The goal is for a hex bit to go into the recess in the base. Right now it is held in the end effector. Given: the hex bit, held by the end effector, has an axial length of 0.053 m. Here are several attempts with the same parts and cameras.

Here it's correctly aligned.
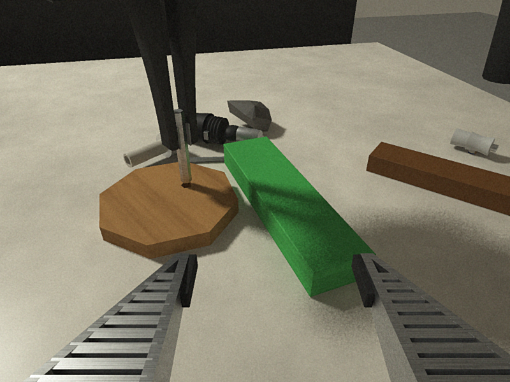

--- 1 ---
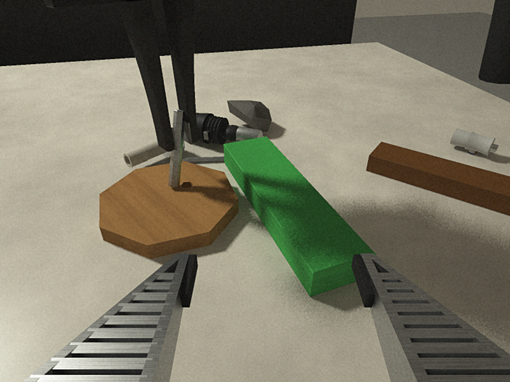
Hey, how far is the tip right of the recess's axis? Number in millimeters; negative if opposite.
-9.1
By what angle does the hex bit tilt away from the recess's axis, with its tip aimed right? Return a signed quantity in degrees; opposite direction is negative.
-12
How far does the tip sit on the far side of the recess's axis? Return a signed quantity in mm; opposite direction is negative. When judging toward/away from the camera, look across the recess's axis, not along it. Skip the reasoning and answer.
-1.6
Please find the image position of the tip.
[173, 186]
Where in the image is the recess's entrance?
[186, 184]
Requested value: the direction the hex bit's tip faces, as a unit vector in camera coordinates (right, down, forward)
[-0.14, 0.95, 0.27]

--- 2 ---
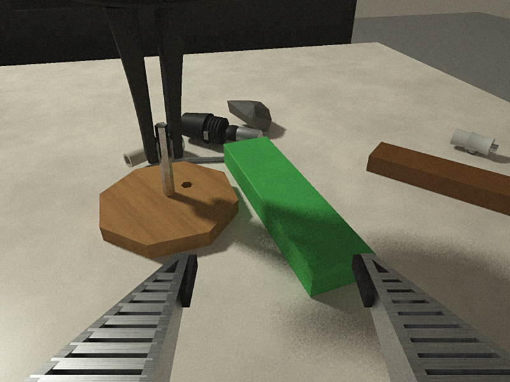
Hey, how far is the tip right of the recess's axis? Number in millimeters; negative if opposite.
-12.8
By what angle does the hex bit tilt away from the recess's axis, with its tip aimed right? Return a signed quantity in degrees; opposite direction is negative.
-2
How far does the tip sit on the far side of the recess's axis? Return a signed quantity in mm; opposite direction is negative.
-8.6
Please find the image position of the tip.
[169, 193]
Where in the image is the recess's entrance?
[186, 184]
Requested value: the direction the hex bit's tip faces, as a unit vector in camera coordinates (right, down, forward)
[-0.05, 0.78, 0.62]

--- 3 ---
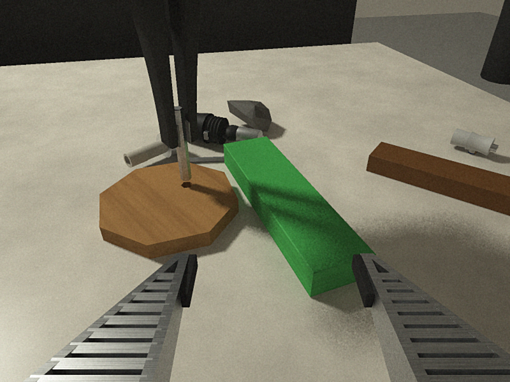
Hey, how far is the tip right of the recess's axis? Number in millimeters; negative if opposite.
0.0
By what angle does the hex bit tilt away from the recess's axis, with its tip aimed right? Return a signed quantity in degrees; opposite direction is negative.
0
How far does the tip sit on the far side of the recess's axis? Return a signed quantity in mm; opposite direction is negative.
0.0
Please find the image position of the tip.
[186, 178]
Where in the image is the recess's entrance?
[186, 184]
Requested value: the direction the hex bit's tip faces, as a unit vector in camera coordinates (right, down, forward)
[0.00, 0.82, 0.57]

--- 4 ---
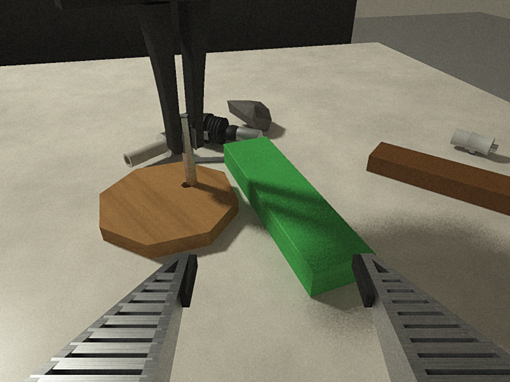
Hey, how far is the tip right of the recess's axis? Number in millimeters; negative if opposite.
3.7
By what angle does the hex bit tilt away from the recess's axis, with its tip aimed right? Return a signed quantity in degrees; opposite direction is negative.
1
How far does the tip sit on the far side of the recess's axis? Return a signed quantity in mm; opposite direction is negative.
0.8
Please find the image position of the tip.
[192, 183]
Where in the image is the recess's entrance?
[186, 184]
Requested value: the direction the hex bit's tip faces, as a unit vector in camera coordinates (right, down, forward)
[0.00, 0.80, 0.60]

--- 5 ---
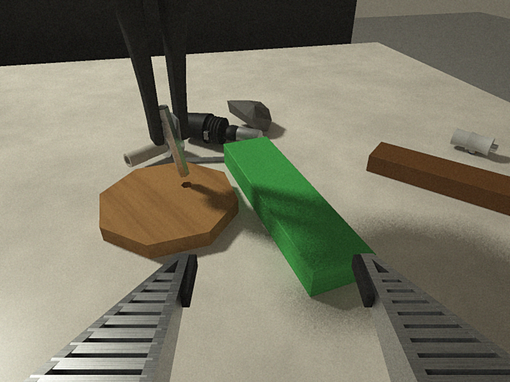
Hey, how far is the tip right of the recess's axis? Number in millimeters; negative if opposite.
-0.8
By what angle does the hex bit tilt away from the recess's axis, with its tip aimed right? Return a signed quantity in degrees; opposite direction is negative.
9
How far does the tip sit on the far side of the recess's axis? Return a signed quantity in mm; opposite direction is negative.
1.5
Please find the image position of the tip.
[184, 174]
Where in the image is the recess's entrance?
[186, 184]
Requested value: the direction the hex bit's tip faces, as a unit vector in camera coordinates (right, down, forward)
[0.14, 0.76, 0.63]

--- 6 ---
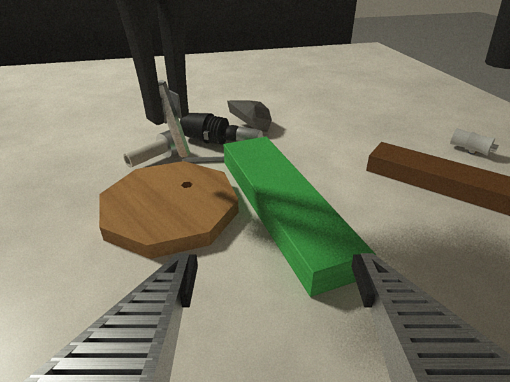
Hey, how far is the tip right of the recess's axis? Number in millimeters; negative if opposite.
1.2
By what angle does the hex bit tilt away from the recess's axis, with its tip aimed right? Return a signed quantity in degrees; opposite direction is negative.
10
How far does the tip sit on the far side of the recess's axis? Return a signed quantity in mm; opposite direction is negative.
-0.6
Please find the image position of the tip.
[184, 154]
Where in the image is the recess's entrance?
[186, 184]
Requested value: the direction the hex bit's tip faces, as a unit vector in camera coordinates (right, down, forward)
[0.15, 0.73, 0.67]

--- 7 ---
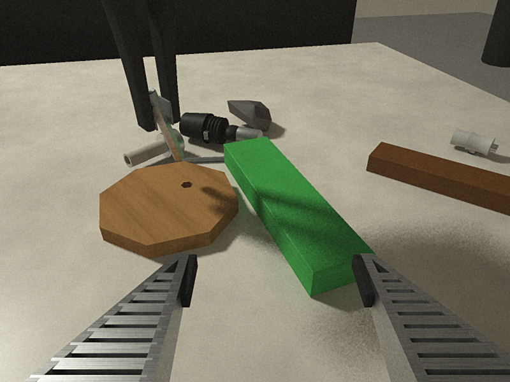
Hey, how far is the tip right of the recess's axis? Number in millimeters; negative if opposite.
-2.7
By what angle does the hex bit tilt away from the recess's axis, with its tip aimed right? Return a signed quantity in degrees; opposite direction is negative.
13
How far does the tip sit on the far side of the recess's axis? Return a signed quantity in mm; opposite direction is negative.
4.0
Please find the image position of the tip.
[179, 158]
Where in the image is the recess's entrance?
[186, 184]
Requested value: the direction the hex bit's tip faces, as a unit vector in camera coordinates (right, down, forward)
[0.19, 0.69, 0.70]
